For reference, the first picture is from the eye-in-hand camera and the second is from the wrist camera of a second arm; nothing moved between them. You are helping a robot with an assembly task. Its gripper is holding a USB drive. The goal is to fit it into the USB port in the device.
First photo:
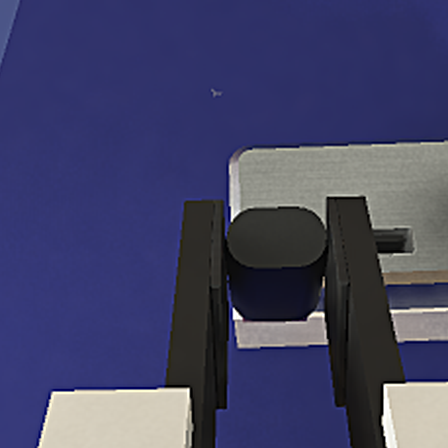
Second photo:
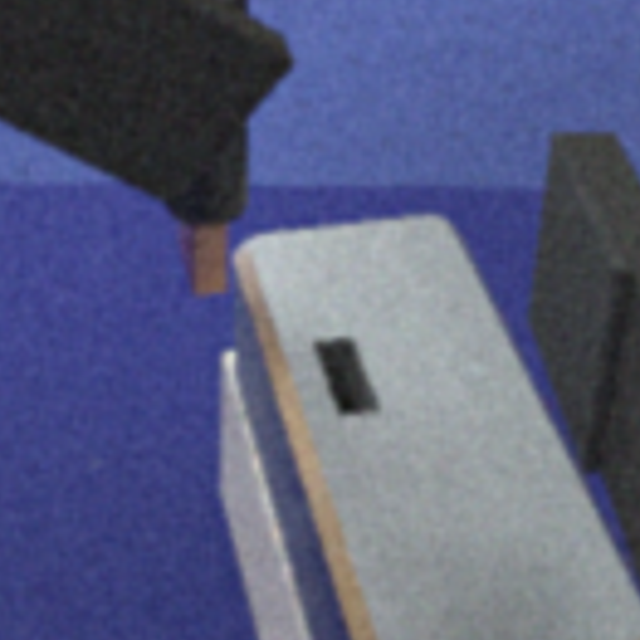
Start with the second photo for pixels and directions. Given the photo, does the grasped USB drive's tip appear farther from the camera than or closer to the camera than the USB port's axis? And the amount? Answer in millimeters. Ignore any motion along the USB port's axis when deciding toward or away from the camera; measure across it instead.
Farther, 17.5 mm

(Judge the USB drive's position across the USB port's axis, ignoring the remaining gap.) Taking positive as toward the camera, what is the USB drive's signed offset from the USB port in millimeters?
-17.5 mm

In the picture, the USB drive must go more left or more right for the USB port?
More right

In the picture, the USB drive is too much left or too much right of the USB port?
Too much left
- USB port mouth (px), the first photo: (380, 241)
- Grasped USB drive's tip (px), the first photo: (274, 310)
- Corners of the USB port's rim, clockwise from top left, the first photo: (347, 230), (411, 227), (414, 252), (349, 255)
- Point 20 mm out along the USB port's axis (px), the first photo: (393, 205)
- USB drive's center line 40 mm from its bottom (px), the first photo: (276, 243)
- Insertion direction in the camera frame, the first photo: [0.01, 0.38, 0.93]
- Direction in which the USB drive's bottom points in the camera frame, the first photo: [0.01, 0.38, 0.93]
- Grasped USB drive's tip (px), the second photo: (202, 264)
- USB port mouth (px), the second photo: (345, 375)
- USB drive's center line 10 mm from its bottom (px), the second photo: (202, 203)
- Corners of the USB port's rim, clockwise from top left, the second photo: (311, 341), (352, 336), (382, 411), (338, 417)
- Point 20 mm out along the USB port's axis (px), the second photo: (355, 244)
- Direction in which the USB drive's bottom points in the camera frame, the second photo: [0.02, 0.82, 0.57]
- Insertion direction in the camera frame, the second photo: [0.02, 0.82, 0.57]
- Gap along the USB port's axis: 1.2 mm
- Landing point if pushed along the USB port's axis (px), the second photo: (202, 271)
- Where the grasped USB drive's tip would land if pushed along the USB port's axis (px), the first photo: (274, 312)
